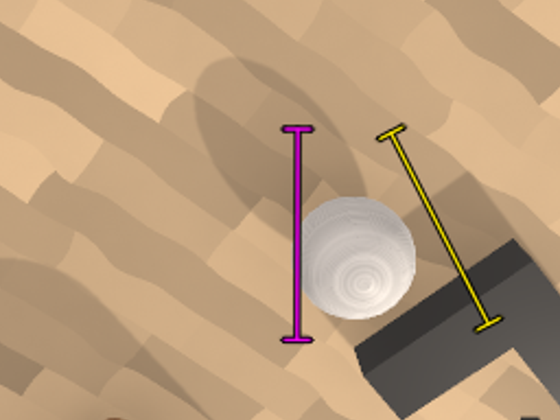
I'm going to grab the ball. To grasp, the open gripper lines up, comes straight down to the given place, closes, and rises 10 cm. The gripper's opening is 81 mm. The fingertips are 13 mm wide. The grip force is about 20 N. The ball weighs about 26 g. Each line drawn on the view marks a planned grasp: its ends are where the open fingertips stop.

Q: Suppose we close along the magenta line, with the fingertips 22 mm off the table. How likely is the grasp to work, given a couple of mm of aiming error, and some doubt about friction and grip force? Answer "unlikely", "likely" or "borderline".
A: unlikely
